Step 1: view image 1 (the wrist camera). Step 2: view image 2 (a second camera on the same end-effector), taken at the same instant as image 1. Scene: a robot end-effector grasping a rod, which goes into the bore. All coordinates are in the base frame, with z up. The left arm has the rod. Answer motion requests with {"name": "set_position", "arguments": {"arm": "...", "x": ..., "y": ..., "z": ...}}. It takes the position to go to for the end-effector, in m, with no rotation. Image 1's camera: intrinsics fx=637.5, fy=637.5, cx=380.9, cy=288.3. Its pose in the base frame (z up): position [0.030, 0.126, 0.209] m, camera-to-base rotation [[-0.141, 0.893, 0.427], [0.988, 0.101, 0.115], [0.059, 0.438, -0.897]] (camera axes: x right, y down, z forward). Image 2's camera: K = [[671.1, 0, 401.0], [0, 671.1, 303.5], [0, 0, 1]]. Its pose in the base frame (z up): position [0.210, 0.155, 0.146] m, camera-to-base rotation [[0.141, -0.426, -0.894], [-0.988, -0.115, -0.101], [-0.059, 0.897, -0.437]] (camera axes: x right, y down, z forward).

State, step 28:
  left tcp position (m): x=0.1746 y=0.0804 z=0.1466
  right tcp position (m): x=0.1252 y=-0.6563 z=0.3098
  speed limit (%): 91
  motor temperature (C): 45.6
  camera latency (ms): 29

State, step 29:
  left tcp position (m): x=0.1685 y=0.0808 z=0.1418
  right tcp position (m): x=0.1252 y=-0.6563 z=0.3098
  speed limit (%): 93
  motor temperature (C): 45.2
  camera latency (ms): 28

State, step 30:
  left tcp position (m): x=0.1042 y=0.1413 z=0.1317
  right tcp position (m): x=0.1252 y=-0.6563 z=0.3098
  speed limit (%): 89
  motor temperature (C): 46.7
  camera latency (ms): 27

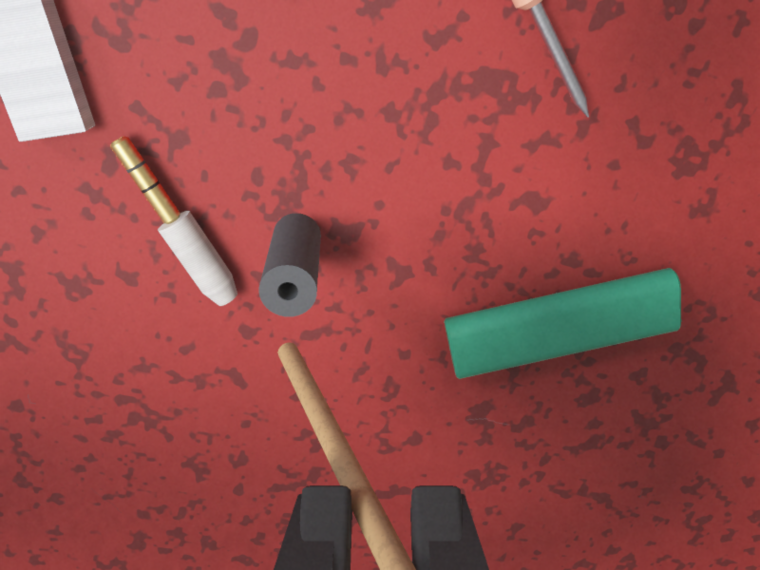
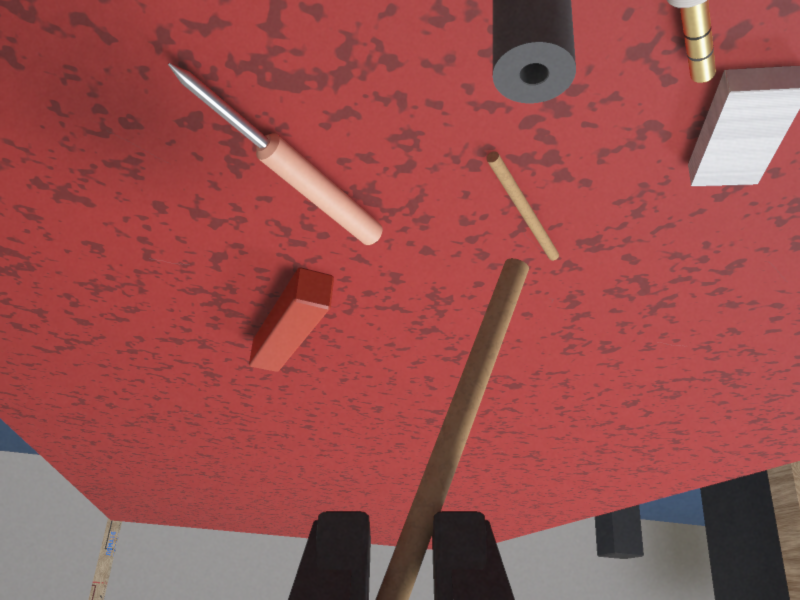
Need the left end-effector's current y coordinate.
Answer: 0.1413 m

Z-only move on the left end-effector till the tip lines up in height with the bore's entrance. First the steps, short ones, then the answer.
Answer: Now at x=0.1042 y=0.1413 z=0.1317
Move by x=0.0000 y=0.0000 z=-0.0413
x: 0.1042 + 0.0000 = 0.1042
y: 0.1413 + 0.0000 = 0.1413
z: 0.1317 - 0.0413 = 0.0904
=> {"name": "set_position", "arguments": {"arm": "left", "x": 0.1042, "y": 0.1413, "z": 0.0904}}

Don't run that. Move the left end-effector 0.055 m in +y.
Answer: {"name": "set_position", "arguments": {"arm": "left", "x": 0.1042, "y": 0.1963, "z": 0.1317}}

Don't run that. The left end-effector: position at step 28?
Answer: x=0.1746 y=0.0804 z=0.1466
